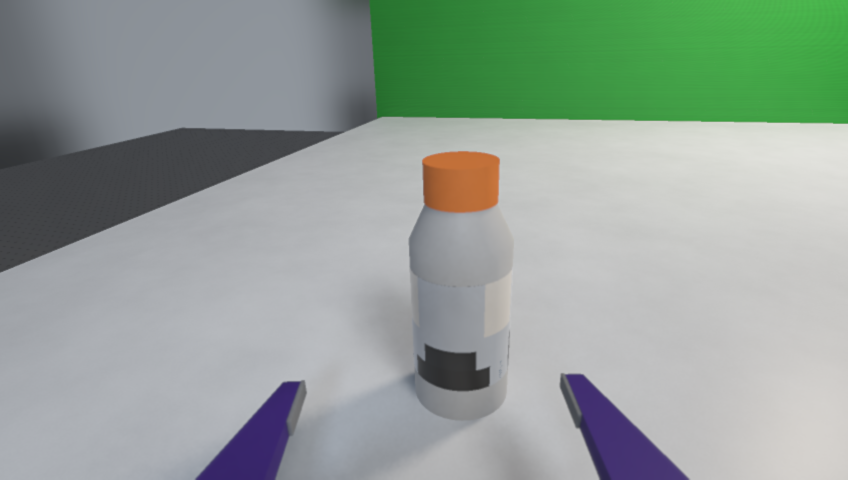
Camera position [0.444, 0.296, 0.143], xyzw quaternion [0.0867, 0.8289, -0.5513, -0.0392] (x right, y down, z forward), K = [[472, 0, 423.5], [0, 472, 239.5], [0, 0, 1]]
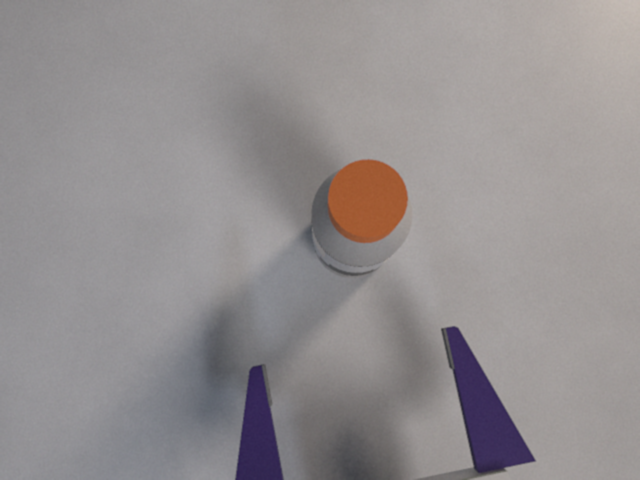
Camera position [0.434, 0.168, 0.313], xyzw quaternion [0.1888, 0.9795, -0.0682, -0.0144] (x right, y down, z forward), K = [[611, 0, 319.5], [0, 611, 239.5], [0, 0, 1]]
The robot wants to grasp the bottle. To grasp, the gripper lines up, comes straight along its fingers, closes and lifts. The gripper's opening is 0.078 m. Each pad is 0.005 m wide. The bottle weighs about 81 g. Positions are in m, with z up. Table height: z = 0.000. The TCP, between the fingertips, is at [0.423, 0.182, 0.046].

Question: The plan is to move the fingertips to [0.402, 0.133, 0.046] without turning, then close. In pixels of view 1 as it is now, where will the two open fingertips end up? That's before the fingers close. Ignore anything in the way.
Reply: [363, 300] and [555, 295]

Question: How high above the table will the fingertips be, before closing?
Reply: 0.046 m

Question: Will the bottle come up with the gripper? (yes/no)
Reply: yes
